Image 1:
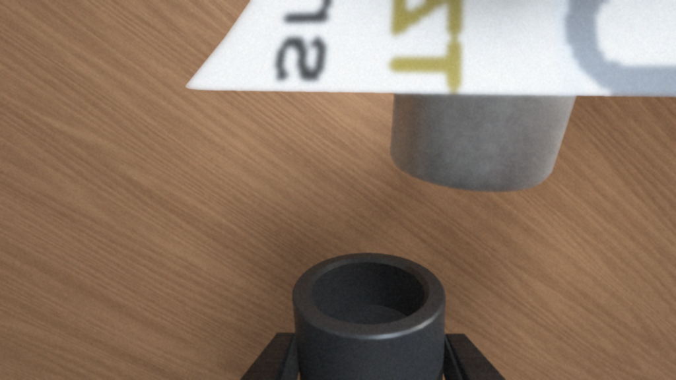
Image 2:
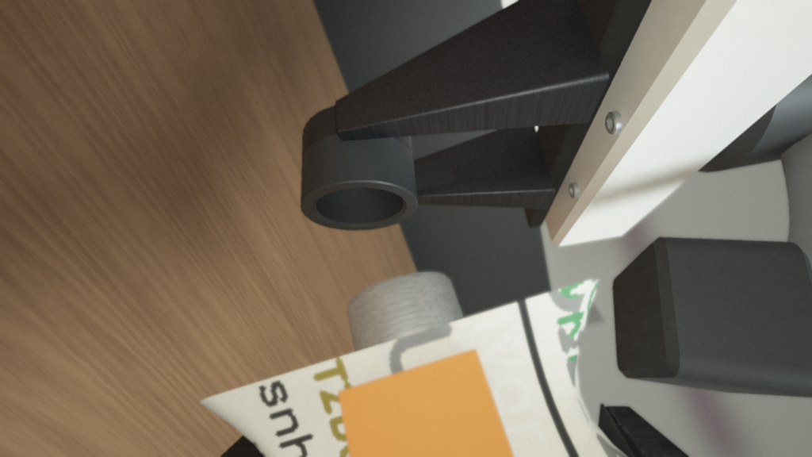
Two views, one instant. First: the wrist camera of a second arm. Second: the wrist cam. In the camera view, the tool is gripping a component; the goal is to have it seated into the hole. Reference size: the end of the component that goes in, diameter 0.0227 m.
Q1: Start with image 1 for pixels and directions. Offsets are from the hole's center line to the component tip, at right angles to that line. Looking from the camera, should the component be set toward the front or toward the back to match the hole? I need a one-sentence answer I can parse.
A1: It should be set toward the back.

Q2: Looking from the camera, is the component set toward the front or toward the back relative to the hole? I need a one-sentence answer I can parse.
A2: It is set toward the front.

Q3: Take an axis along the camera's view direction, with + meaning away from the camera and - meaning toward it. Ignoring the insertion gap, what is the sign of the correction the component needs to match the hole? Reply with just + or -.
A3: +

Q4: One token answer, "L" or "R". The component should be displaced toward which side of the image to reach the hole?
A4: L

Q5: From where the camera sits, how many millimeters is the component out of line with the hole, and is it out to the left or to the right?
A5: 17 mm, to the right

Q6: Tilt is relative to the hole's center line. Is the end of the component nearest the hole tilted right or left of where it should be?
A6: left

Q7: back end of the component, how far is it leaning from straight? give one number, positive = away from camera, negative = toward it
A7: -11°

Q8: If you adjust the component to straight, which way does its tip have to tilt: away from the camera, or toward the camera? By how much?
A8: Toward the camera, 11 degrees
